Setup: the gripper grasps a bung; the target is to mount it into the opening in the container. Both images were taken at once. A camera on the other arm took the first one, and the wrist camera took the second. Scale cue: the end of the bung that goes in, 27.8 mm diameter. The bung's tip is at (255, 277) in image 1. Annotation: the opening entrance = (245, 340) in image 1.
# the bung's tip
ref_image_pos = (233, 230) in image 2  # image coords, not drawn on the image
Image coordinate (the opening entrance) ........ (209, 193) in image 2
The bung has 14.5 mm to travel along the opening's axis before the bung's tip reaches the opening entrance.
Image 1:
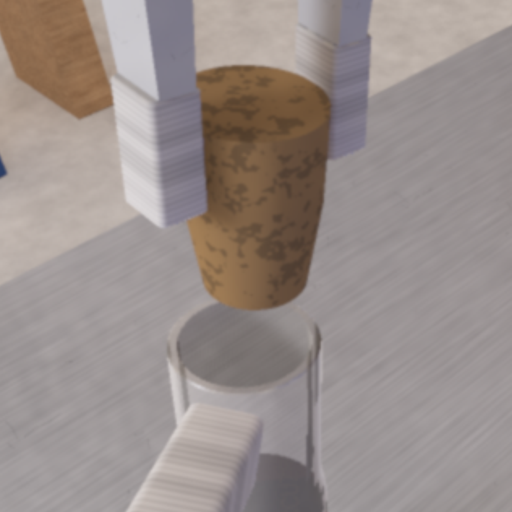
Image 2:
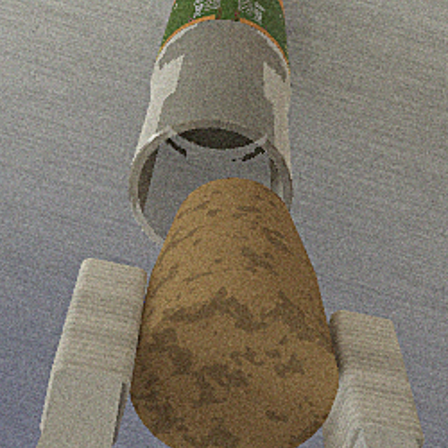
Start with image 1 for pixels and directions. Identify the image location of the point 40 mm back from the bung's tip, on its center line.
(251, 111)
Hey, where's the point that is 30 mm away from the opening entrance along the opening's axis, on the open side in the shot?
(238, 231)
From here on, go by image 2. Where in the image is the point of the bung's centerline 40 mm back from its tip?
(233, 375)
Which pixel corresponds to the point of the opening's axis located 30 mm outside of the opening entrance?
(201, 278)
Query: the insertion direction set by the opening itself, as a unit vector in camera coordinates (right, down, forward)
[0.03, -0.42, 0.91]
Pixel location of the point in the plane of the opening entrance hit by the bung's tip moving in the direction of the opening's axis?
(235, 192)
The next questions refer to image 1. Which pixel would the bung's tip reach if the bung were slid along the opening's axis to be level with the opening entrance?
(258, 327)
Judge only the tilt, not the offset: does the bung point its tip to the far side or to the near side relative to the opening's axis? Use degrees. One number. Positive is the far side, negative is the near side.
-1
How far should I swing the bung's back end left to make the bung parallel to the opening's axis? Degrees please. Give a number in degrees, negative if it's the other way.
1
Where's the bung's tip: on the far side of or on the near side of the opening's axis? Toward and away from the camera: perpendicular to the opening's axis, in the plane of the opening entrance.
far side
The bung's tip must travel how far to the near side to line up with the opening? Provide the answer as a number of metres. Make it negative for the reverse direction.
0.0040
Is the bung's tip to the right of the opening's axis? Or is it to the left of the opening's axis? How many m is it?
right, 0.0030 m
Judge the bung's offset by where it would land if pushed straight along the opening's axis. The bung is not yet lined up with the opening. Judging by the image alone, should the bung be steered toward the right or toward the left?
Toward the left
